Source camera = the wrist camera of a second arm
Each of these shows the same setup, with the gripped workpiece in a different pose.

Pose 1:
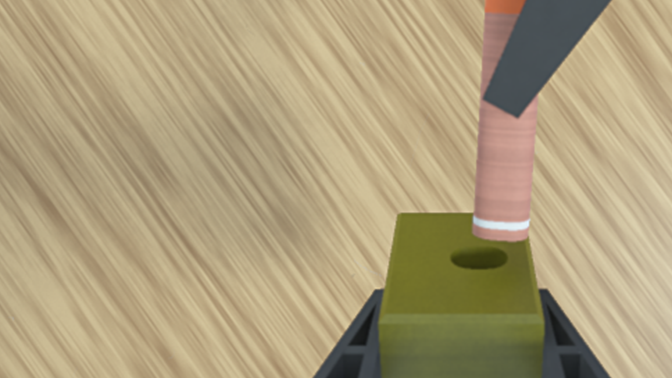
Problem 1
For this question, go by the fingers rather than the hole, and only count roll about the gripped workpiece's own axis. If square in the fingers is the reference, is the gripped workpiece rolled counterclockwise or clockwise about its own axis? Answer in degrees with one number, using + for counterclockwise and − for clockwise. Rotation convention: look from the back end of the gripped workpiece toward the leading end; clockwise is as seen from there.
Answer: 4
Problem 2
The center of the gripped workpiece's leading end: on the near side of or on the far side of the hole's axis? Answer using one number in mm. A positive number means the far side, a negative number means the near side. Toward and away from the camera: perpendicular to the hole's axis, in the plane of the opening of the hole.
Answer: -0.1
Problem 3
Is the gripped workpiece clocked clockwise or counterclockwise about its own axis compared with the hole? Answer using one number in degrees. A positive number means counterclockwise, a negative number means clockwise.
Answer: -4
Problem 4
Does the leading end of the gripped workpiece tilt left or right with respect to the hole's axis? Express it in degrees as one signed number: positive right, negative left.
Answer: -2
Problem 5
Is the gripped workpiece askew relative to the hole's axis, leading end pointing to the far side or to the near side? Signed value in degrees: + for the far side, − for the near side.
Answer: -11
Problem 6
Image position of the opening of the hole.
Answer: [479, 257]

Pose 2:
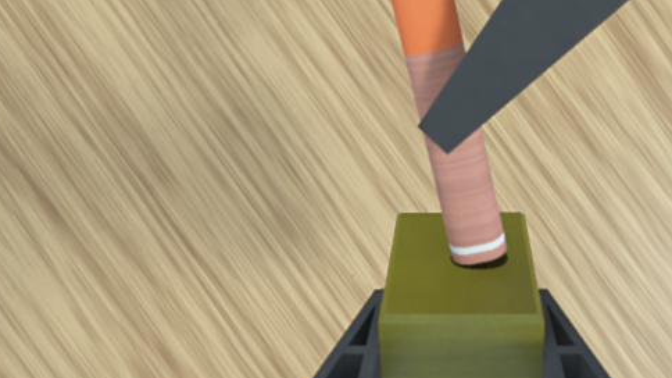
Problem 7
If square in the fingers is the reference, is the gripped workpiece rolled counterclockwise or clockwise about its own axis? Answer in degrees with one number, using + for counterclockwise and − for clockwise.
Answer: 19
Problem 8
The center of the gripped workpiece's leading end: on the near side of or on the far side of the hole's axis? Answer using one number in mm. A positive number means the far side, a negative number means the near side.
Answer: 0.2
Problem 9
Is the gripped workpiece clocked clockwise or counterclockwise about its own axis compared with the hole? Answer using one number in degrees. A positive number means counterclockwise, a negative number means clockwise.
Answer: 2
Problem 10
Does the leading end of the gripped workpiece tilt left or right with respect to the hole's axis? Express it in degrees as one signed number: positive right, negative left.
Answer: 12
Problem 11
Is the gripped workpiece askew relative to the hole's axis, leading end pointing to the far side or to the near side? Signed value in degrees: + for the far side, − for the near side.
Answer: -1
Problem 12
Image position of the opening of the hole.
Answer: [479, 257]

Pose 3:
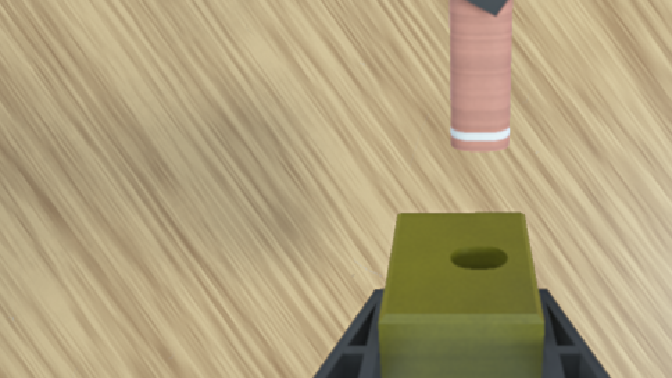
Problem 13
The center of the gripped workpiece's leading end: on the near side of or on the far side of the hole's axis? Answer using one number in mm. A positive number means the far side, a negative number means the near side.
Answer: 0.0
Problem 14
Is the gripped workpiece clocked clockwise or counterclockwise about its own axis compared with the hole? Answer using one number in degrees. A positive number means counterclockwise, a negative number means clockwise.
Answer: 0
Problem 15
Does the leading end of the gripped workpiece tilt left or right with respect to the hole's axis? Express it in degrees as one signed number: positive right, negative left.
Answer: 0
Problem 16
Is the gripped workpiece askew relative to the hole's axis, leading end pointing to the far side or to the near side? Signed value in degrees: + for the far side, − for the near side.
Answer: 0
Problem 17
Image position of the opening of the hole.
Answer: [479, 257]

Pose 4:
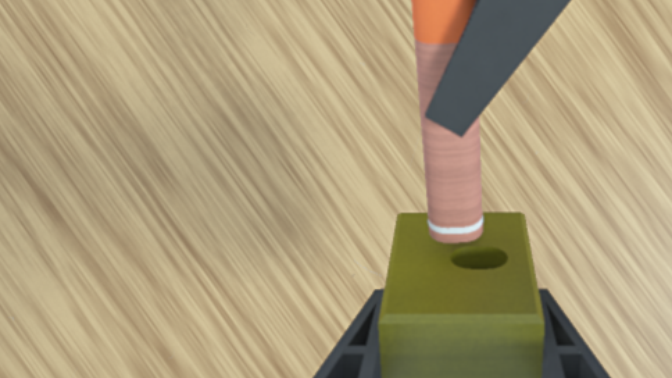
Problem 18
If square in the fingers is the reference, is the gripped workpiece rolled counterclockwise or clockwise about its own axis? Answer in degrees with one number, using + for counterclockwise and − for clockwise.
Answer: 0
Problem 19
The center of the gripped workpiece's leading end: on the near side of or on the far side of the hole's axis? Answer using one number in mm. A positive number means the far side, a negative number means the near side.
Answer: 5.2
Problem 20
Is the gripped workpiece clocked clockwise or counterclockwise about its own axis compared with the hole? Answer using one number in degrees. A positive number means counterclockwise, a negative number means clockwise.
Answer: 0
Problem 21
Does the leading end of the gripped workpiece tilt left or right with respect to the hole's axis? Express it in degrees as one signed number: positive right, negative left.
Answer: 2
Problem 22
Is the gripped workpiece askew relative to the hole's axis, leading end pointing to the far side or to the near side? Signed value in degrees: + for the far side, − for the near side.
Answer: 9
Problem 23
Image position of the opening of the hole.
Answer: [479, 257]

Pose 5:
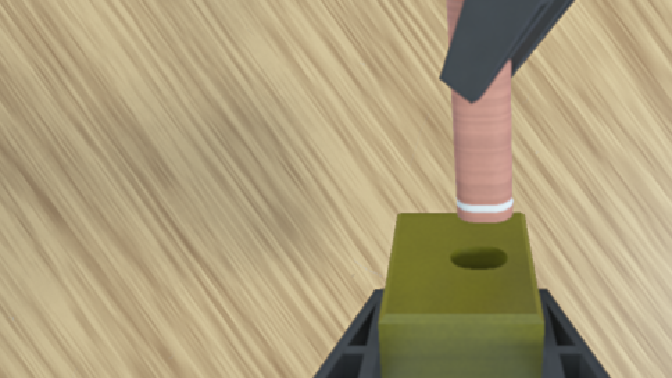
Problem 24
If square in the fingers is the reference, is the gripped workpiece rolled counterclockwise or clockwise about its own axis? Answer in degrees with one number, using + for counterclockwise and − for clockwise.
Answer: 23
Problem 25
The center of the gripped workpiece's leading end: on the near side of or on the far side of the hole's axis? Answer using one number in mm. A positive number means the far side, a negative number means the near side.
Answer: 1.1
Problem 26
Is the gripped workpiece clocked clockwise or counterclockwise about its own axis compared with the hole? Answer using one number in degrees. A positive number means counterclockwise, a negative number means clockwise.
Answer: -6
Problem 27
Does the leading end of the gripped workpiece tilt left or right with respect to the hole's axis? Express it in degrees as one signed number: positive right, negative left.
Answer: 2
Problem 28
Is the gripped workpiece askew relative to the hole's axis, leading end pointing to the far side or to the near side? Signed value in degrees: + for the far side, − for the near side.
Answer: 1
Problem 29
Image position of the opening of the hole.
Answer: [479, 257]
